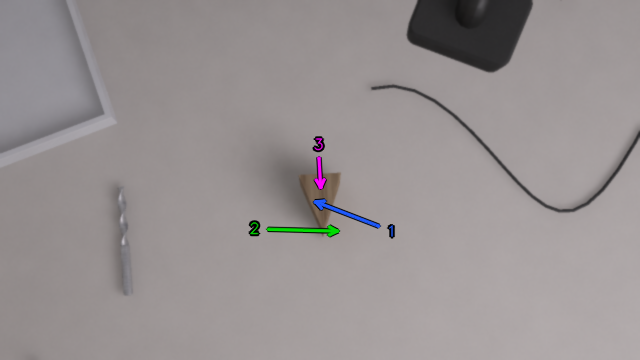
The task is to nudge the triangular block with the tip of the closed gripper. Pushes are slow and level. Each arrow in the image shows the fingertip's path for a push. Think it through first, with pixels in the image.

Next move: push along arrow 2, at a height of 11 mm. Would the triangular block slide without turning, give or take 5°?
Center of mass: (320, 197)
Path: (268, 229) to (337, 231)
Looking along the push, its line passes 28 mm right of the center of mass.
Pushing on the right turns it counterclockwise.
Answer: No
